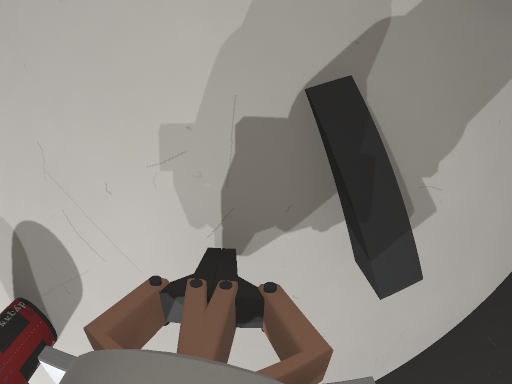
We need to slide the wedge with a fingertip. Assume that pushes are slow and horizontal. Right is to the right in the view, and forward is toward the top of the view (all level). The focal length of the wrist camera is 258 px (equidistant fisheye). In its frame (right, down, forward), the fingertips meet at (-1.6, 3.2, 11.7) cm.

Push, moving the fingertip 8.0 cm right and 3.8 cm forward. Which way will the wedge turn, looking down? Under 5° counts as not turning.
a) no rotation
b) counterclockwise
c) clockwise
c

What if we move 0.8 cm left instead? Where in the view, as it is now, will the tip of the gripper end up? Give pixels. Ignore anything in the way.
(204, 261)

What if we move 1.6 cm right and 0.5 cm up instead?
(255, 267)

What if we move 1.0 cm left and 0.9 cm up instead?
(197, 271)
